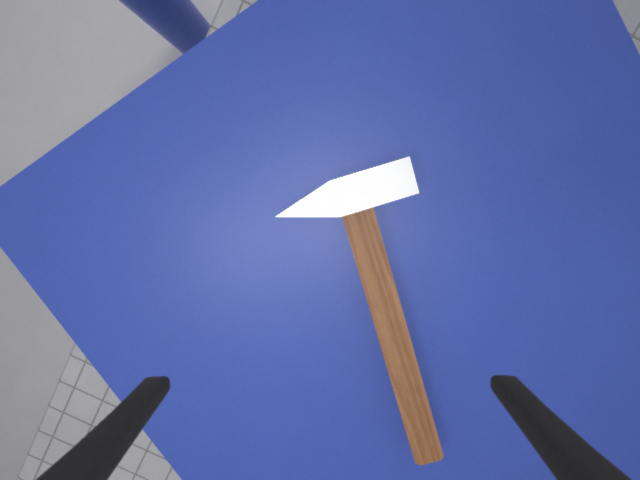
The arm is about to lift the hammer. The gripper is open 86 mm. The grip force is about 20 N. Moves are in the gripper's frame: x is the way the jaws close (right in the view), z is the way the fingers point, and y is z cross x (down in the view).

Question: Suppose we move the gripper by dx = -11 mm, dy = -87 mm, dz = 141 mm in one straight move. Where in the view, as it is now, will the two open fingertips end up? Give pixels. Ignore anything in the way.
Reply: [232, 119] and [380, 117]

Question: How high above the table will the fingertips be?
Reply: 13 mm

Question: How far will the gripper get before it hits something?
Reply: All the way
